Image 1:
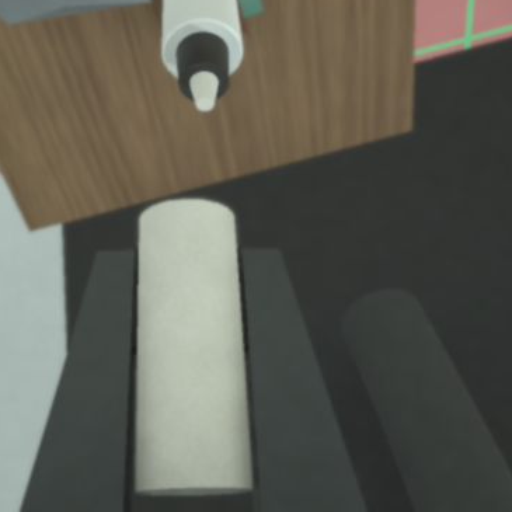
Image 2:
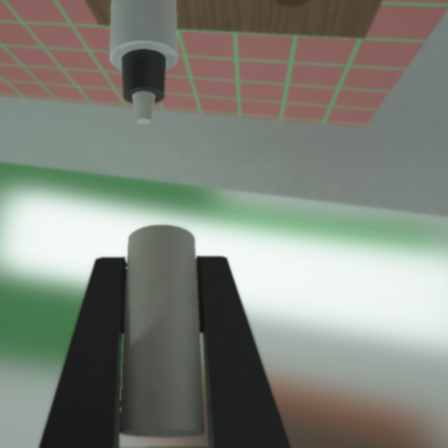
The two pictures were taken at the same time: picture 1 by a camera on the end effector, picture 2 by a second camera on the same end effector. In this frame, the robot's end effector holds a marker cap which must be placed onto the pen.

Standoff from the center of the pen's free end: 31.4 mm
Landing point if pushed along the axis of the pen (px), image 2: (159, 121)
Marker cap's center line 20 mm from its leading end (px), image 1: (190, 336)
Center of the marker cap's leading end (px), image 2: (161, 239)
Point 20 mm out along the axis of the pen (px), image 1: (208, 171)
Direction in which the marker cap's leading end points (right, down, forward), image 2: [0.01, -0.81, 0.59]
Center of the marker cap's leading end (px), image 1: (186, 218)
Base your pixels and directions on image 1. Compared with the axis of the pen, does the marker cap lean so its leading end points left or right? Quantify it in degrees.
0°
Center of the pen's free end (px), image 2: (143, 121)
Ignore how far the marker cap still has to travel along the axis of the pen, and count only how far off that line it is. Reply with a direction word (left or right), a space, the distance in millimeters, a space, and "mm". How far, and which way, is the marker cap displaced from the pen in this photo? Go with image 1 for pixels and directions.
left 4.3 mm
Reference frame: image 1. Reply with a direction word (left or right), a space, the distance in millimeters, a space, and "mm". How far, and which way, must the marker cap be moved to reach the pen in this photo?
right 4.3 mm
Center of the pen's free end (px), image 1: (205, 104)
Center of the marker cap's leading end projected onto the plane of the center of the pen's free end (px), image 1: (184, 104)
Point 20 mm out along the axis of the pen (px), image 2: (143, 193)
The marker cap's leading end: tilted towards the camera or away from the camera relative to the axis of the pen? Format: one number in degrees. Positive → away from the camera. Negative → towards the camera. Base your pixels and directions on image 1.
-17
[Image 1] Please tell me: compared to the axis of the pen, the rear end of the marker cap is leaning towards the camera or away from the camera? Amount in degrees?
17° away
